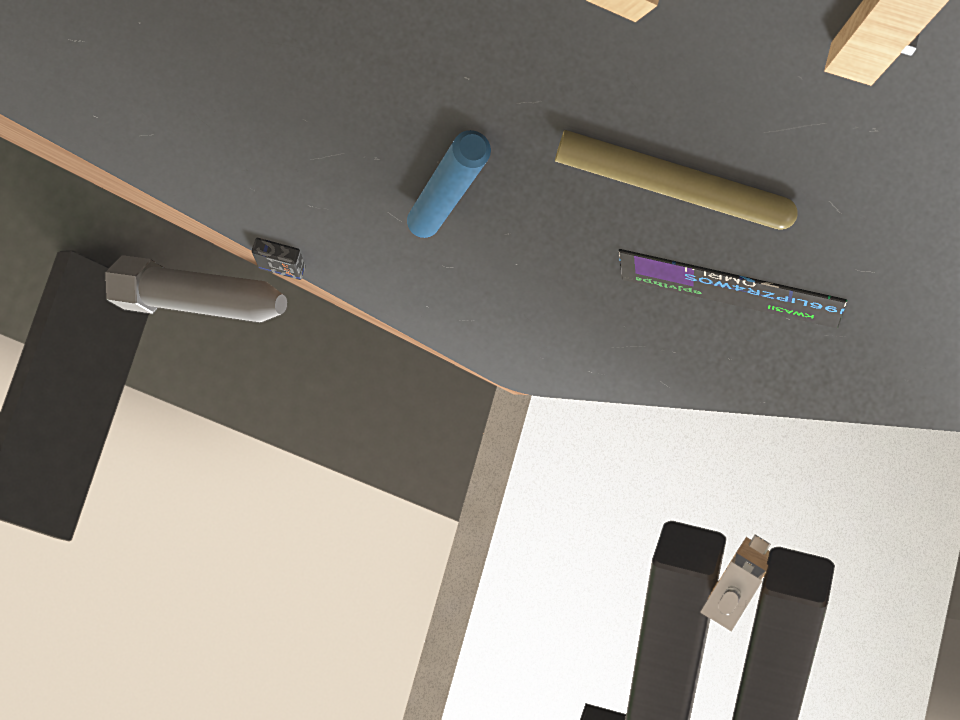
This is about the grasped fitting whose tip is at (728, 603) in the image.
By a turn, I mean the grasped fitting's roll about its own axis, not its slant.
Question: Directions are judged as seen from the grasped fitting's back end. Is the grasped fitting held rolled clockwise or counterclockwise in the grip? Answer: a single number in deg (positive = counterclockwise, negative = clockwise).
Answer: 18.1
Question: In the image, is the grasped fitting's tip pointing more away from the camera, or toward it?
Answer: Toward
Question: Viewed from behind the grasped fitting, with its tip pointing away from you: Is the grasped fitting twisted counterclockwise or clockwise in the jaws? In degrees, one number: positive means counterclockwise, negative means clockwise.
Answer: 18.1
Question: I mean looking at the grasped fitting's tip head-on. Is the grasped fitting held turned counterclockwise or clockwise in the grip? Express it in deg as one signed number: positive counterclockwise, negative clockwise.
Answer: -18.1
